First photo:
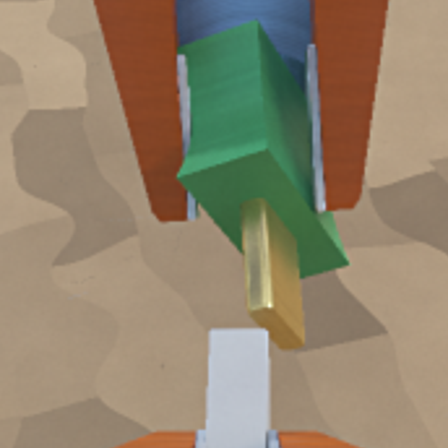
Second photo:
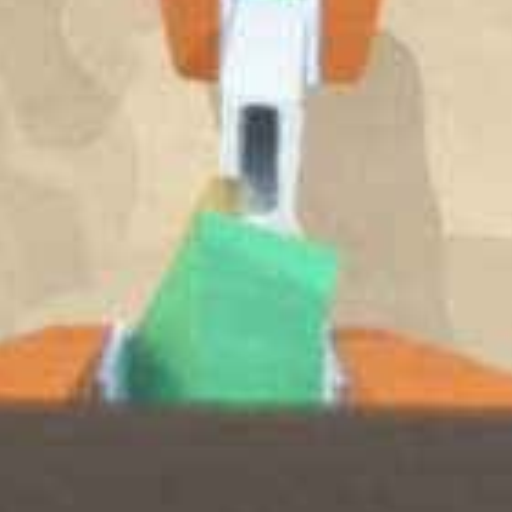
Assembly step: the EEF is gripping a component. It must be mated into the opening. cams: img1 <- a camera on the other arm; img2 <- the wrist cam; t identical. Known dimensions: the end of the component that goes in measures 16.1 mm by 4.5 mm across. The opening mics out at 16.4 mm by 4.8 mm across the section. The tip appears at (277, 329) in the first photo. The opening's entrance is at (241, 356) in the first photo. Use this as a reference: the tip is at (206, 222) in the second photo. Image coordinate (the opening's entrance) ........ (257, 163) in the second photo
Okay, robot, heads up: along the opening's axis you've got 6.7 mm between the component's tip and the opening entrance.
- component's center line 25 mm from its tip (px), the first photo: (267, 201)
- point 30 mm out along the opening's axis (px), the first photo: (246, 193)
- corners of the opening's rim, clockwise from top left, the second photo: (238, 105), (280, 108), (275, 218), (235, 215)
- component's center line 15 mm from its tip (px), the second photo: (203, 313)
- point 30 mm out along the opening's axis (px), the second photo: (235, 337)
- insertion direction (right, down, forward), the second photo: [0.09, -0.65, 0.76]
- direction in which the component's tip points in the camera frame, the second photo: [0.01, -0.69, 0.72]
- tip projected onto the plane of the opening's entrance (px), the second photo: (211, 186)
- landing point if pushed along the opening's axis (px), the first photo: (276, 367)

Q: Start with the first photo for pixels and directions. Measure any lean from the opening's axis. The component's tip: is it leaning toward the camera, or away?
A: toward

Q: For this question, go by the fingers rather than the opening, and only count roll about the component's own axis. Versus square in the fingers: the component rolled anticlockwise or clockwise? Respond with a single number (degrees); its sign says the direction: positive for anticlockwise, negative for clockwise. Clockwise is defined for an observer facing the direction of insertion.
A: -22

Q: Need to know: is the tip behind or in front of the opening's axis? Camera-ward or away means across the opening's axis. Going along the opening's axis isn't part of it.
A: behind

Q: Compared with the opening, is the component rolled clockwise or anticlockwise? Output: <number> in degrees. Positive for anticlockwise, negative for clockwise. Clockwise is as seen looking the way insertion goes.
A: -22

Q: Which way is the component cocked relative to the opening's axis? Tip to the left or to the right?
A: right

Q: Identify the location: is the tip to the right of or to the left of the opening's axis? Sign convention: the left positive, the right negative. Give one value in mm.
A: -6
